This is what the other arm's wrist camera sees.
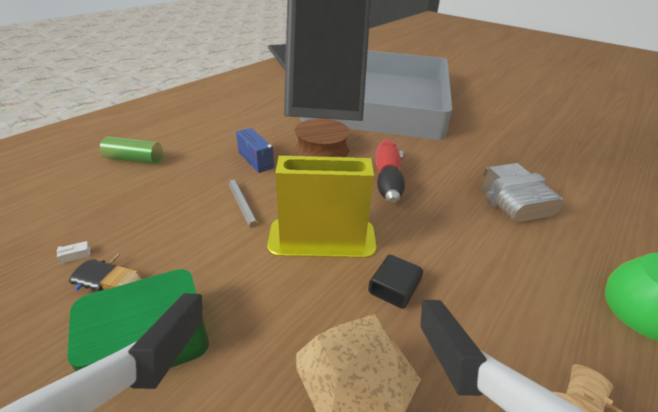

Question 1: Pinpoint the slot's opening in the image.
[324, 165]
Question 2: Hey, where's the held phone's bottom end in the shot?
[324, 118]
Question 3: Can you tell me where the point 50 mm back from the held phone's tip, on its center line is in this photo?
[328, 25]
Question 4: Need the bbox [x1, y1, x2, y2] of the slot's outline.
[283, 159, 366, 171]
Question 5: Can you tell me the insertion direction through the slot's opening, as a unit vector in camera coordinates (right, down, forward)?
[-0.03, 0.79, 0.61]
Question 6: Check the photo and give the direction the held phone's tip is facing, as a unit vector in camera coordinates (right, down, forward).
[-0.05, 0.98, 0.19]
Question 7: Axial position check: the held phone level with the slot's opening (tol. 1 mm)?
no
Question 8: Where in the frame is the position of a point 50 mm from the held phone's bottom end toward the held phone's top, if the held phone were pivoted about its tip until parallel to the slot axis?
[326, 24]
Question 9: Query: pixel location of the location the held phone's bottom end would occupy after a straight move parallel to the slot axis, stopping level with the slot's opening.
[322, 165]
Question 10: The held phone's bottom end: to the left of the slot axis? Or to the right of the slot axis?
left
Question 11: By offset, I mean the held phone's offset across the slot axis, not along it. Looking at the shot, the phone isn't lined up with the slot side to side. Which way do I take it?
Right
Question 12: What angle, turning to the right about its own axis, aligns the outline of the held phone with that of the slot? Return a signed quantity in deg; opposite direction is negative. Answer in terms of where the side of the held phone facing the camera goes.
-14
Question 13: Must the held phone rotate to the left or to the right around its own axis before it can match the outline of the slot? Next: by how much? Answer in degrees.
left, 14°
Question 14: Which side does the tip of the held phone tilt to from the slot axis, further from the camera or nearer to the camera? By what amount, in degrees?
nearer, 26°
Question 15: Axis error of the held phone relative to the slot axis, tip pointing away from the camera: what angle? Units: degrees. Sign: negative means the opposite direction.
-26
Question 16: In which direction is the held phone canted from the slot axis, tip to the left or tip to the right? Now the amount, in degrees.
left, 1°
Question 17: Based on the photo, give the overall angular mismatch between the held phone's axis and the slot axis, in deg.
26°
